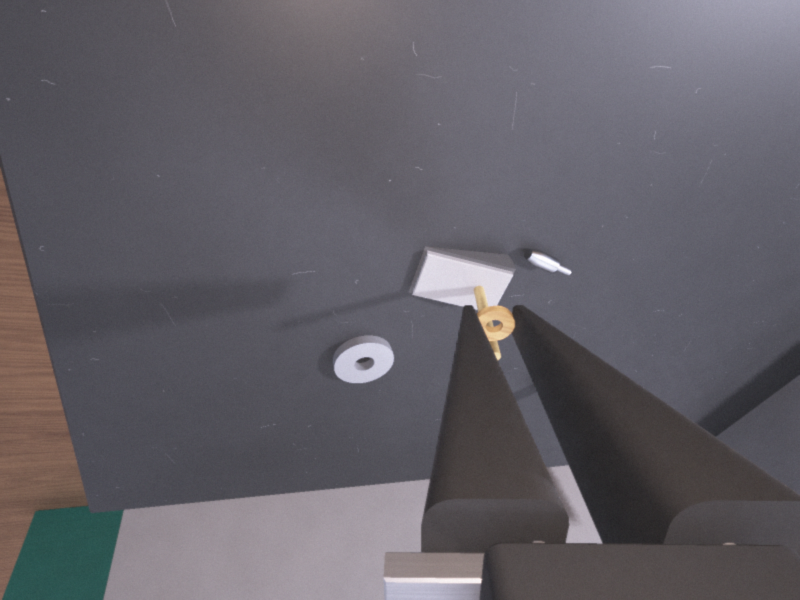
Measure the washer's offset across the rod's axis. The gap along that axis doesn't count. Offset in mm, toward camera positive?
25.8 mm

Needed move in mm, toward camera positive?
-25.8 mm
